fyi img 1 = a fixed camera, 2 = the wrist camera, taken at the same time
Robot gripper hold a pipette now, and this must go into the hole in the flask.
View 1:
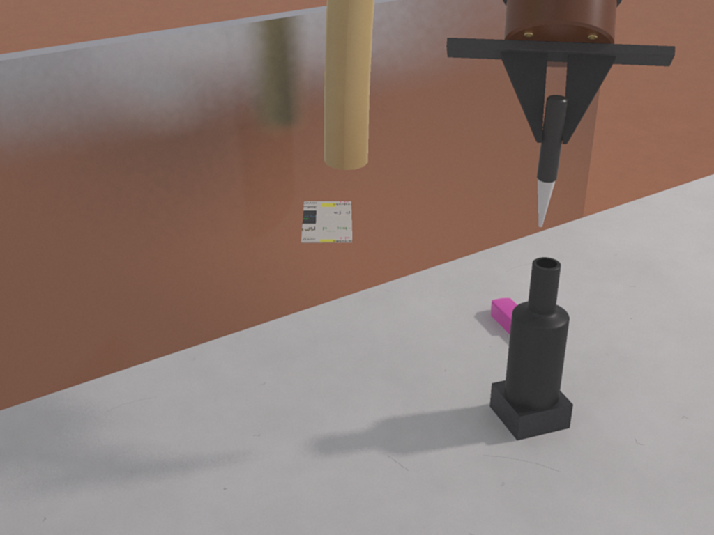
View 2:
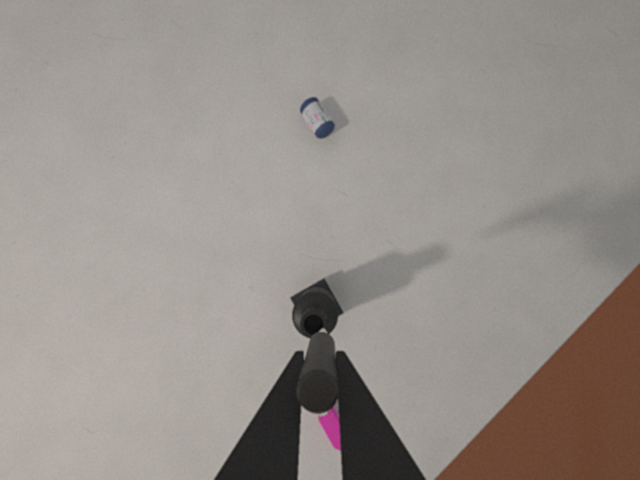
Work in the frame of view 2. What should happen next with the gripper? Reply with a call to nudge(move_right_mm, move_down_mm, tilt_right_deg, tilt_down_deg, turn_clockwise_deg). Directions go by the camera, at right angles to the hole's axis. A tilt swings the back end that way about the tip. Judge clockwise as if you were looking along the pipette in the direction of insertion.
nudge(-6.1, 1.7, 1, 0, 0)
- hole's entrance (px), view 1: (546, 263)
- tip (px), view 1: (540, 226)
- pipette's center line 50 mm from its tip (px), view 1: (551, 145)
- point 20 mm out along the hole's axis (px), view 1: (550, 233)
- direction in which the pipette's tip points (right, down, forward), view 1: [-0.03, 0.88, 0.48]
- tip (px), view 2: (323, 330)
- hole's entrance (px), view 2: (313, 324)
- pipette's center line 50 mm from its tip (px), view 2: (320, 359)
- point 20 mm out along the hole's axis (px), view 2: (312, 331)
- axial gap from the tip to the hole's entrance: 25 mm
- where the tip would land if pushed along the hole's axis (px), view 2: (323, 321)
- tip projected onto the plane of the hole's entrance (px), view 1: (536, 263)
